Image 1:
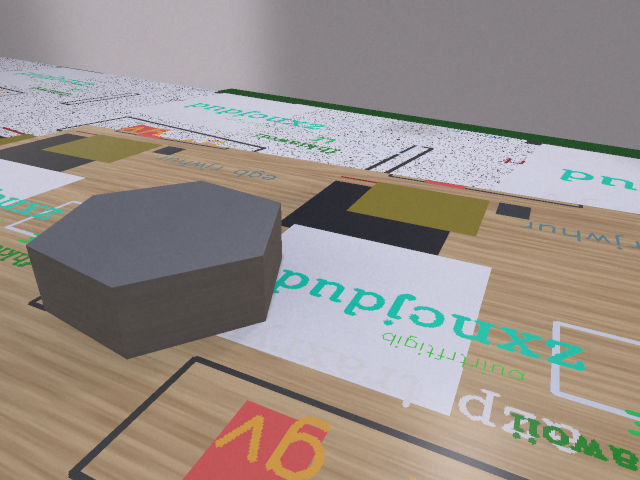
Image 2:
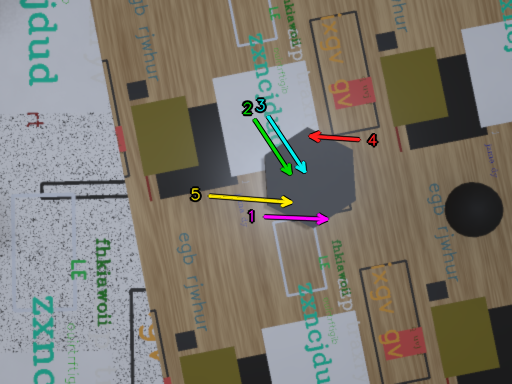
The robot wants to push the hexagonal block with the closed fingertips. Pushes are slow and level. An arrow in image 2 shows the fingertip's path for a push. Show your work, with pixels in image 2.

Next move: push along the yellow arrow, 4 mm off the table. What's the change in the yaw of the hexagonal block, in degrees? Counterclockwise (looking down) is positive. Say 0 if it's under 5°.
Center of mass: (308, 178)
Path: (209, 195) to (290, 202)
Looking along the push, its line passes 22 mm right of the center of mass.
Pushing on the right turns it counterclockwise.
Answer: 17
